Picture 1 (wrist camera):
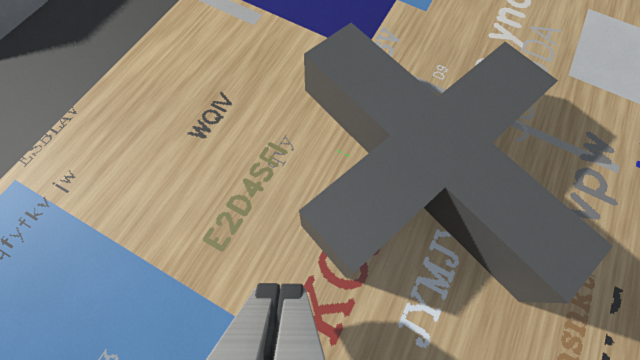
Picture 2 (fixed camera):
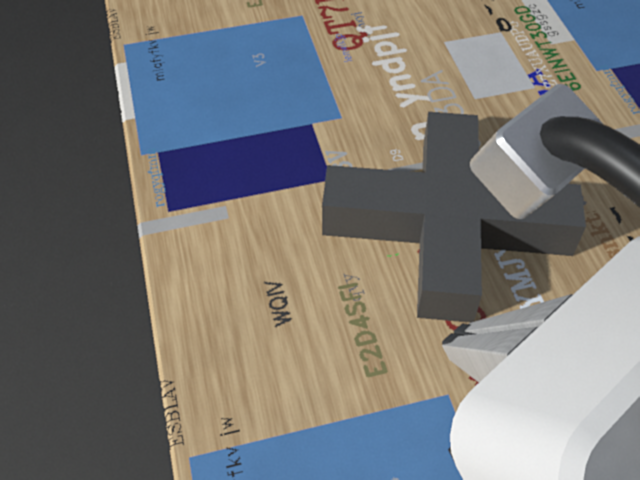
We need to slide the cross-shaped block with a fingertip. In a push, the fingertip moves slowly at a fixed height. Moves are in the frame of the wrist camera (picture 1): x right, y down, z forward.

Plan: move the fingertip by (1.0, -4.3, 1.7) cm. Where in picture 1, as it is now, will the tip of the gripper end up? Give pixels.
(313, 166)

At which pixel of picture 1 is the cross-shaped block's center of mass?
(429, 153)

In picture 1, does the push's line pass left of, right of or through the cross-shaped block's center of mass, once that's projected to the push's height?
Left of it

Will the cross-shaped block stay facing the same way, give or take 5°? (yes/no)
no

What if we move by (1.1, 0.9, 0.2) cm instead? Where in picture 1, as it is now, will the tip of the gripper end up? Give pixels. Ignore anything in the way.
(313, 321)

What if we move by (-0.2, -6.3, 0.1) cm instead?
(273, 104)

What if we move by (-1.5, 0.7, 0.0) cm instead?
(236, 315)

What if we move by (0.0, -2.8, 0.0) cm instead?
(281, 210)
